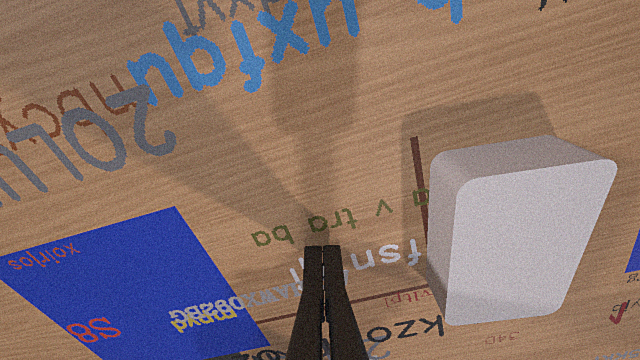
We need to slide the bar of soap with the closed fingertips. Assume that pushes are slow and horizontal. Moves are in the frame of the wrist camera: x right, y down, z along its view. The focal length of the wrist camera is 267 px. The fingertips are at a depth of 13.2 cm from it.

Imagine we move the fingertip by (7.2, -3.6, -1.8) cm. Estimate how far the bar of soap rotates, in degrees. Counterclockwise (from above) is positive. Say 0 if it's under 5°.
-34

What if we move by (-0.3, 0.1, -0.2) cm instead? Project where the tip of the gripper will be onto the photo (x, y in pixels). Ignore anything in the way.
(316, 260)

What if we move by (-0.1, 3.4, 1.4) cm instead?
(320, 310)

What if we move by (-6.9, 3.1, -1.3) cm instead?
(167, 334)

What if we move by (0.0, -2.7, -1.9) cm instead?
(323, 205)

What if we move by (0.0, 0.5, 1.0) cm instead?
(322, 259)

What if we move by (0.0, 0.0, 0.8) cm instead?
(322, 252)
